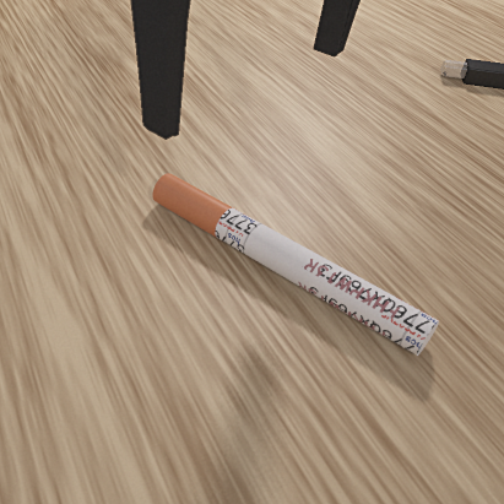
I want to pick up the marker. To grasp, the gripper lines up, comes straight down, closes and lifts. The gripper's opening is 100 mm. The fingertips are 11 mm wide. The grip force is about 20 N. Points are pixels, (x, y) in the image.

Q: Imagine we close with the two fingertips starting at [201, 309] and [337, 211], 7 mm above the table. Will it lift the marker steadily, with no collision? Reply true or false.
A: true
